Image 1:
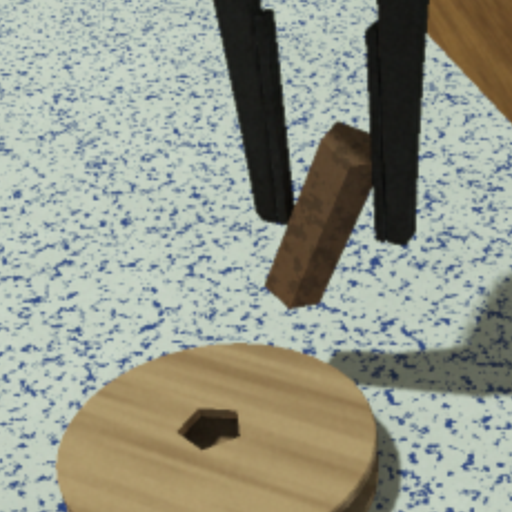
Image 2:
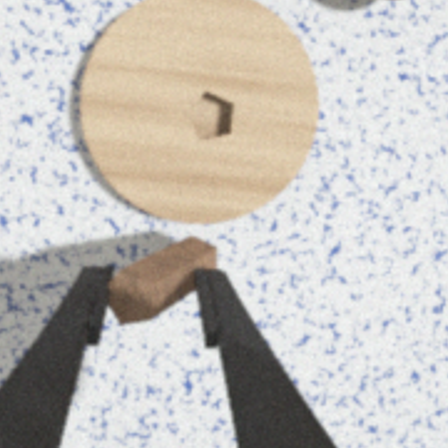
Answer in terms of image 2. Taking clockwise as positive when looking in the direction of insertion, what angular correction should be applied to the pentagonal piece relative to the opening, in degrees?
5°

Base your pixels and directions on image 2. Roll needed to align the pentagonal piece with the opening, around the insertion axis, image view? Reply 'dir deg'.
cw 5

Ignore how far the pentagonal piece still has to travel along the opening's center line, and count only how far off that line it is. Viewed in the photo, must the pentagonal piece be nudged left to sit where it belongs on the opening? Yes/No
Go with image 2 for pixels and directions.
No

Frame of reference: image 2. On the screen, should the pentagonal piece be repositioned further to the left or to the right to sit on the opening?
It should be repositioned further to the right.

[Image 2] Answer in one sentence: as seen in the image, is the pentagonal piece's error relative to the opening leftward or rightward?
Its error is leftward.

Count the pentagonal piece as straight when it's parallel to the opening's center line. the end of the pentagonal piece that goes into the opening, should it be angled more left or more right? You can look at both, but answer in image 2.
left

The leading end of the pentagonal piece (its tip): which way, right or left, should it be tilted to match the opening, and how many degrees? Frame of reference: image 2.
Left, 25°

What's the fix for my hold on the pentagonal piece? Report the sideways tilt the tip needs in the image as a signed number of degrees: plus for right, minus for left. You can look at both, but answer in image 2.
-25°

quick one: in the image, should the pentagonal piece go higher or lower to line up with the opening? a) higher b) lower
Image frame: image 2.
a

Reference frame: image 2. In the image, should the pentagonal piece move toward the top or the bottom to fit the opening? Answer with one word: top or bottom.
top

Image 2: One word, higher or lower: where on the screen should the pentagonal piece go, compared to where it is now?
higher
